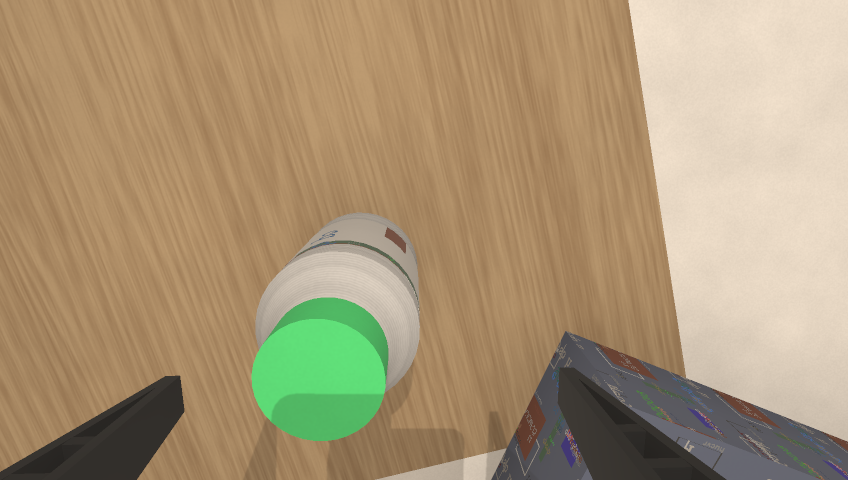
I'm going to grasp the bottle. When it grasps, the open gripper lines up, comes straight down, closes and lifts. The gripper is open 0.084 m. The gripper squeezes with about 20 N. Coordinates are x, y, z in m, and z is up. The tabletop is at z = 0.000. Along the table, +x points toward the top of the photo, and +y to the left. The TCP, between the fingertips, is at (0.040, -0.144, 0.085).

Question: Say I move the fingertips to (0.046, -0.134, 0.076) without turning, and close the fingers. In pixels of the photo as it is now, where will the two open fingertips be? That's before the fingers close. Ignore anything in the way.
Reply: (153, 349) and (506, 342)

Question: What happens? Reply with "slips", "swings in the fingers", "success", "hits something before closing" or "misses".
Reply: success

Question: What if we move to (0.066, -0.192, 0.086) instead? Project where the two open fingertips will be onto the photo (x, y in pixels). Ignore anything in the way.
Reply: (394, 279) and (787, 273)

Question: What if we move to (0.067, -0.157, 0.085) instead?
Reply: (229, 274) and (624, 267)

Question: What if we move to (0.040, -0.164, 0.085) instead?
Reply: (272, 392) and (645, 384)

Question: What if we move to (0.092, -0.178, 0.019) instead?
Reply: (360, 147) and (612, 144)

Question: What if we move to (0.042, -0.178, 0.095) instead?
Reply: (324, 407) and (734, 398)

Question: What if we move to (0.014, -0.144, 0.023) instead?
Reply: (269, 370) and (504, 366)

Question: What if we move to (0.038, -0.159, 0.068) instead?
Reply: (268, 364) and (594, 358)
